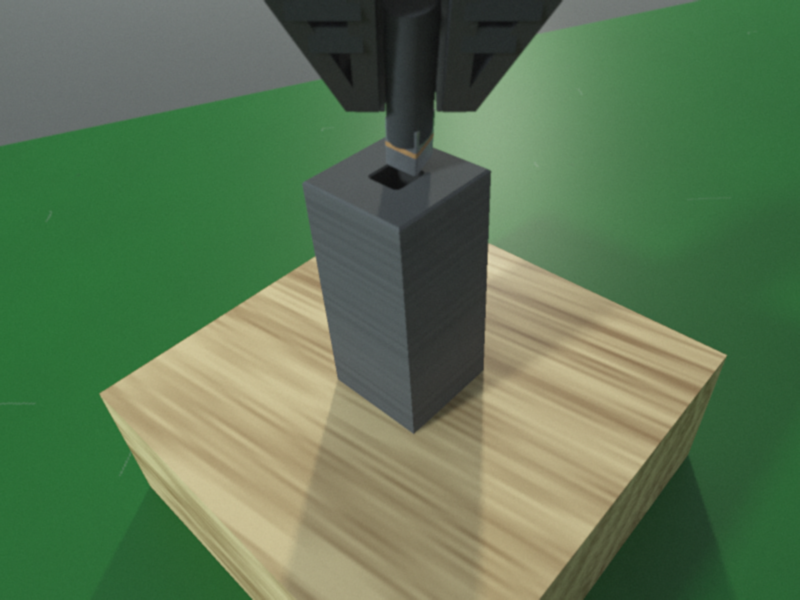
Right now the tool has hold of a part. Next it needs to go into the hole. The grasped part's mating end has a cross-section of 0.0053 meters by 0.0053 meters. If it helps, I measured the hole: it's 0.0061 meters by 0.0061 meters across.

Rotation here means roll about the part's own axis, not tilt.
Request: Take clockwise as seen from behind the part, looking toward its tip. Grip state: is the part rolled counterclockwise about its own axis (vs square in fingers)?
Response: no
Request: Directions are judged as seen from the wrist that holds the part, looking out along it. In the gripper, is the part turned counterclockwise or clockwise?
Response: clockwise
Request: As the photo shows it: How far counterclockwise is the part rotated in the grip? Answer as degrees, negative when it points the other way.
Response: -31
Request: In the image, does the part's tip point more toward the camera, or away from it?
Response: away
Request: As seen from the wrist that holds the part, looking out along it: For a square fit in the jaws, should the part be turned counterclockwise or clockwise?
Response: counterclockwise
